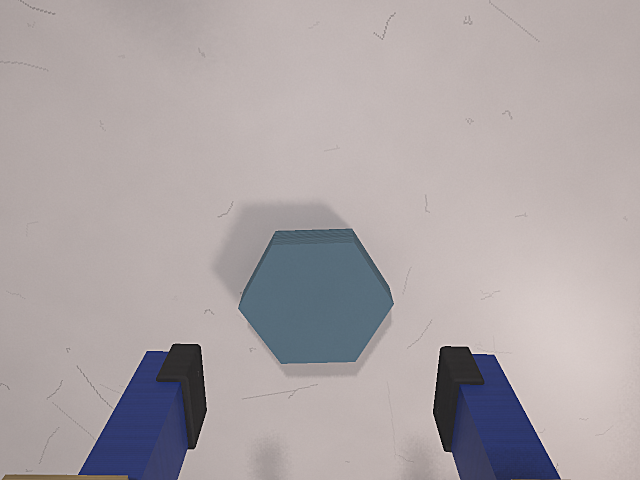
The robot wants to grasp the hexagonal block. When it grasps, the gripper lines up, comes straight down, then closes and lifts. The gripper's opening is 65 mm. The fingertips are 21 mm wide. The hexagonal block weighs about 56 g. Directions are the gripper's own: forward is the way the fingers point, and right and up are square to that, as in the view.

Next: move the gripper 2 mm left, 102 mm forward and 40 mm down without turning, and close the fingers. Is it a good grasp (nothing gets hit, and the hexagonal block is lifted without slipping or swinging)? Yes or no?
No

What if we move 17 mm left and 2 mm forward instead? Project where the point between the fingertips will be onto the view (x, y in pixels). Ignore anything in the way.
(260, 374)

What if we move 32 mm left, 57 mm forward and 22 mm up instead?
(234, 233)
